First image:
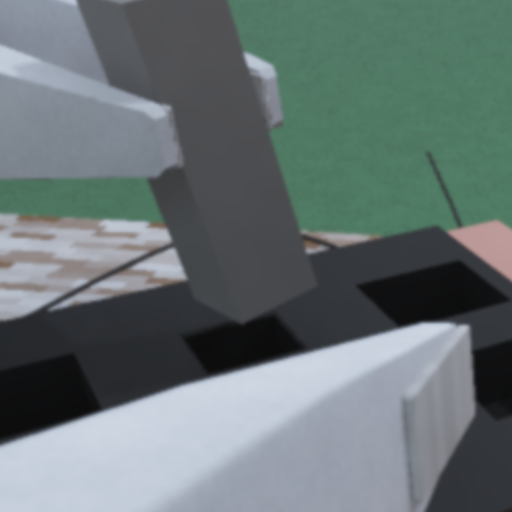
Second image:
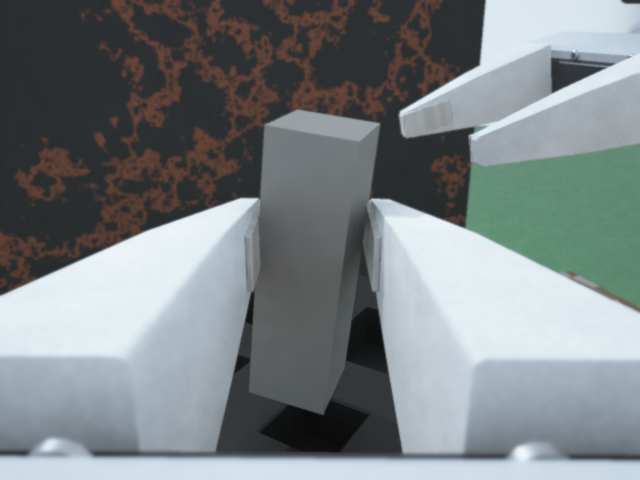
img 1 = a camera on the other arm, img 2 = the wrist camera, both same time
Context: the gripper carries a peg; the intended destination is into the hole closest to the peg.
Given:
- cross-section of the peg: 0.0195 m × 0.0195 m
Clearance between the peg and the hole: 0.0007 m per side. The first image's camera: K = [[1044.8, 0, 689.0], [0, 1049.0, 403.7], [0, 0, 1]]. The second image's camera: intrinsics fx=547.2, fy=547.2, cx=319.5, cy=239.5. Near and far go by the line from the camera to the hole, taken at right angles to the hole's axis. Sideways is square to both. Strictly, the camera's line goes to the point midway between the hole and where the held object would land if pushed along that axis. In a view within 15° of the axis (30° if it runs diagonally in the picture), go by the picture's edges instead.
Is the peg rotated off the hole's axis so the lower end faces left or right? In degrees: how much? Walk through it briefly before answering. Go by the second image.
Lower end at [298, 379]
50 mm back along its center line: [317, 199]
If it were straight, that would be at [293, 194]
The difference has a component of 23.6 px right
At about 4.44 px/mm, that's 23.6 / 4.44 = 5.3 mm
Its top leans asin(5.3 / 50) = 6° that way, so its lower end points left
Answer: 6 degrees left

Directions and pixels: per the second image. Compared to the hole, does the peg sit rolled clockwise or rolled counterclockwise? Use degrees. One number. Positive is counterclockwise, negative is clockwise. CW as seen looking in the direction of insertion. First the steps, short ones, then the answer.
Across its lower end, its midline runs from [264, 369] to [334, 390]
Matched to the hole, that would run from [268, 365] to [330, 395]
So it's rolled about 14° counterclockwise
Answer: +14

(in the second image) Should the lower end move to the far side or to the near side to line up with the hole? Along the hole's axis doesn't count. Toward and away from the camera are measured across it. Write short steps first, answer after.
The second image: lower end at [298, 379], hole at [315, 421]
The first image: lower end at [256, 292], hole at [242, 341]
Let g be the gap along the axis, d the offset away from the second image's camera, and s the offset to the right in the second image
s ≈ -4.1 mm
In the second image it looks 10.4 mm out along the axis: 0.78 g + 0.63 d + 0.01 s = 10.4
In the first image it looks 10.3 mm out along the axis: 0.89 g - 0.32 d - 0.32 s = 10.3
Solving: g = 11.1 mm, d = 2.8 mm
Answer: Near side

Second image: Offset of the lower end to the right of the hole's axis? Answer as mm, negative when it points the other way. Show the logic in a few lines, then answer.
Lower end at [298, 379], hole at [315, 421]
Gap along the axis ≈ 11.1 mm
Pushed straight in, it lands at [299, 415]
Its miss has a component of 15.6 px left
Scale that way ≈ 3.78 px/mm
Offset = 15.6 / 3.78 = 4.1 mm
Answer: -4.1

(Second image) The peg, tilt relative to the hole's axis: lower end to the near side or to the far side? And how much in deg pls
4 degrees to the far side

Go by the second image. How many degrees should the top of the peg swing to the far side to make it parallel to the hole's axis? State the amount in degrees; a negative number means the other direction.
+4

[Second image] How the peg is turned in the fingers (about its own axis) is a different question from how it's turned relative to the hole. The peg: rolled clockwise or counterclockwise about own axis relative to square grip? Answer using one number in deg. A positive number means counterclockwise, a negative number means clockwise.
-18
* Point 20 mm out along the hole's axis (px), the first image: [225, 260]
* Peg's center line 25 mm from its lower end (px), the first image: [219, 189]
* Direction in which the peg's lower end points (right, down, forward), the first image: [0.07, 0.80, 0.59]
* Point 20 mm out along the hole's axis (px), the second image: [314, 355]
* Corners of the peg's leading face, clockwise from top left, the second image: [277, 349], [344, 368], [323, 414], [248, 392]
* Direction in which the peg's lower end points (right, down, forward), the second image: [-0.10, 0.91, 0.41]
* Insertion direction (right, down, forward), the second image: [0.01, 0.94, 0.35]
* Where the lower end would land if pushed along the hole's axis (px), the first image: [264, 335]

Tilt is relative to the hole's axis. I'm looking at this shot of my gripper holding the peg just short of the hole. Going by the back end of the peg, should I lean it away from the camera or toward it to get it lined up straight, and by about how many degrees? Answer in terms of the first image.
Away from the camera, 2°

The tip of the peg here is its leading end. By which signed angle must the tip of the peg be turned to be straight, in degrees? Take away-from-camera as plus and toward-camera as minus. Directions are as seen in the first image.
-2°

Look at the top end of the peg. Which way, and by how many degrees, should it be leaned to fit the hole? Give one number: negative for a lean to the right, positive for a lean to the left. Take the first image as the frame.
-7°
